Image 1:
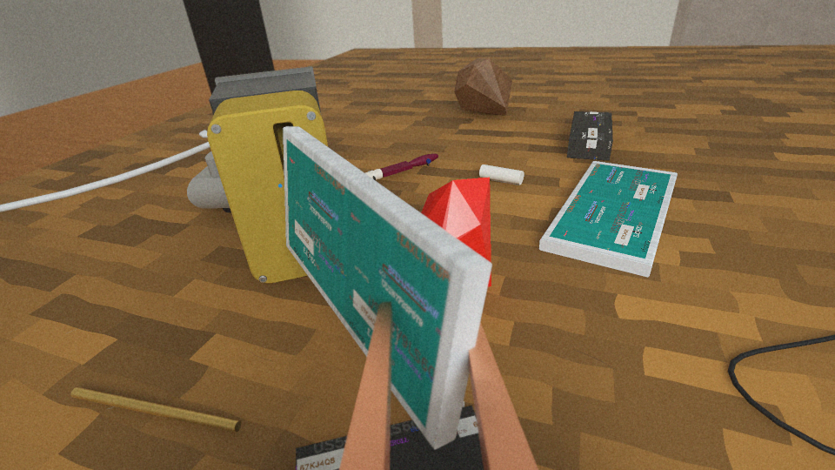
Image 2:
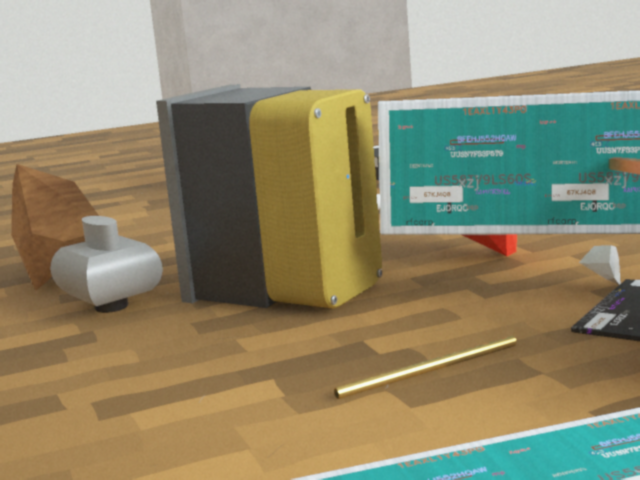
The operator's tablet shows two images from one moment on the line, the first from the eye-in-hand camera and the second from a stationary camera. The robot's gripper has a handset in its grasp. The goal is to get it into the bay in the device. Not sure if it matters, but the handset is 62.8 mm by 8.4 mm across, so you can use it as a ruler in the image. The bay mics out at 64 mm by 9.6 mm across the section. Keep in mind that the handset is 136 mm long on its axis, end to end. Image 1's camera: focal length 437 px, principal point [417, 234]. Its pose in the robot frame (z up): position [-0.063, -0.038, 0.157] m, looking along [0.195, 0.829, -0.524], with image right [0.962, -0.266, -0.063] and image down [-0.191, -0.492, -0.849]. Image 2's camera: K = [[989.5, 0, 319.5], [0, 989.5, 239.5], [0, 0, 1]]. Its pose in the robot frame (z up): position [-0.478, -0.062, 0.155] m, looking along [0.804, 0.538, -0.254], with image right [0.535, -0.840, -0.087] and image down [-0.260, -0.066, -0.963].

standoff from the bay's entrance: 15.0 mm
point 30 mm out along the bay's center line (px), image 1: [298, 208]
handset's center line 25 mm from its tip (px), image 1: [311, 209]
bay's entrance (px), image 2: [355, 173]

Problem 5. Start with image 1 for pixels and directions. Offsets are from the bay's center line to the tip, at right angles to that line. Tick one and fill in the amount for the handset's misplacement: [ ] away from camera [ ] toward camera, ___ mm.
Toward camera, 2.6 mm

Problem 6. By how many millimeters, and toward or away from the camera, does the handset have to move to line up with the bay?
2.6 mm away from the camera.

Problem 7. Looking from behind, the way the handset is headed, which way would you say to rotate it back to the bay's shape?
Counterclockwise.

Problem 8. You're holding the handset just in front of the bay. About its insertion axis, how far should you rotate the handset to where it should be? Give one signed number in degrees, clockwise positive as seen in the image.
-11°
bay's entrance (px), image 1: [295, 182]
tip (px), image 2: [381, 168]
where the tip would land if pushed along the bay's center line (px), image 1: [292, 178]

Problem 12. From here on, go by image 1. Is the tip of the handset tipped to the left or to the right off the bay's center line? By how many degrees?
17 degrees left

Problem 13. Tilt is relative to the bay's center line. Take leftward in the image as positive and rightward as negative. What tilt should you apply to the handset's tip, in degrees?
-17°
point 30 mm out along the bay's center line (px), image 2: [410, 174]

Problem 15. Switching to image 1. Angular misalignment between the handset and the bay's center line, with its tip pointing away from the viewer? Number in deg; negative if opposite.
+2
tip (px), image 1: [292, 190]
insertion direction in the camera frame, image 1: [-0.27, -0.49, 0.83]
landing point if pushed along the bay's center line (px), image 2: [354, 167]
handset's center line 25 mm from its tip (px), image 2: [433, 167]

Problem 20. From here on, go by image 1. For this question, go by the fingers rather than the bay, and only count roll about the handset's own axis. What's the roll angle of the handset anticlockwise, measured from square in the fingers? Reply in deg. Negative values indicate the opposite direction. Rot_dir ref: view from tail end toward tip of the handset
-11
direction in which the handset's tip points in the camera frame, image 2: [-0.96, 0.00, 0.27]

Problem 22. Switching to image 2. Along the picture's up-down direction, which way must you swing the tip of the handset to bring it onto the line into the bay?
Upward

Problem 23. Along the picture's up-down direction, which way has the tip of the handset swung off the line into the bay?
Downward
